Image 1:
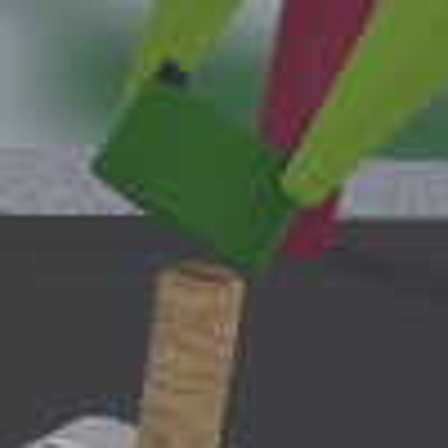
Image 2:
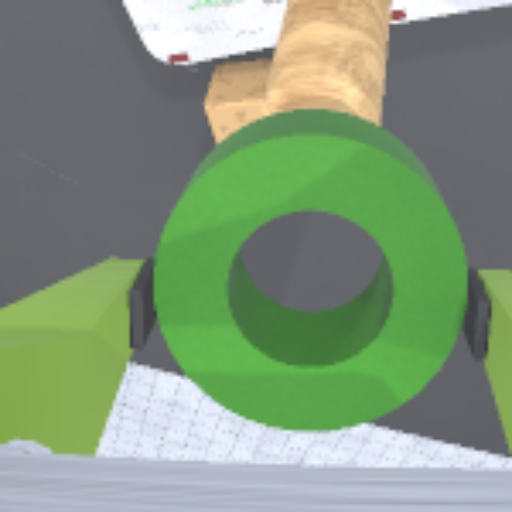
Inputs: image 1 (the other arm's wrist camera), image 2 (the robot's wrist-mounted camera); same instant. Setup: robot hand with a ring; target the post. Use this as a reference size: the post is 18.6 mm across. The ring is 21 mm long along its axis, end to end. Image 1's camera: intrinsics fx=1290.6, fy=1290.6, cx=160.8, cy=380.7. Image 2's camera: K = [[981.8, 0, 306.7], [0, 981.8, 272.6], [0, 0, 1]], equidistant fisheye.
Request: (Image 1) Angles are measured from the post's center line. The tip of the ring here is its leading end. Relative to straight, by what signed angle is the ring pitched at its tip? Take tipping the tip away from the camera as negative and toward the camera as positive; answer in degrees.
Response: +19°

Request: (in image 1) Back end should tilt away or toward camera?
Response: toward

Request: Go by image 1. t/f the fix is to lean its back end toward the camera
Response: true

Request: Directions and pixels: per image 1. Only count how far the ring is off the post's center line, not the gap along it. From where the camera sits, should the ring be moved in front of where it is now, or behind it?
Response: behind

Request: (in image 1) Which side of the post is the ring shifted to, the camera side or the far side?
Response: The camera side, 8.9 mm.

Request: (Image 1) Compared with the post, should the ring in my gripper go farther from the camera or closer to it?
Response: It should go farther from the camera.

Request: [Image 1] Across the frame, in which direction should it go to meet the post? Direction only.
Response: right

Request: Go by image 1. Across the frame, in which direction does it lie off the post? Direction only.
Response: left

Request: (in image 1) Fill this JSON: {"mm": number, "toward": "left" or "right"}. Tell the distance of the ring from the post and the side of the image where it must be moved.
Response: {"mm": 8.1, "toward": "right"}

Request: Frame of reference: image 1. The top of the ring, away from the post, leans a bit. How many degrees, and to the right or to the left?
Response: 24° to the right

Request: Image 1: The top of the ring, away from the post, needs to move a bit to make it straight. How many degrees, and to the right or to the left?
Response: 24° to the left
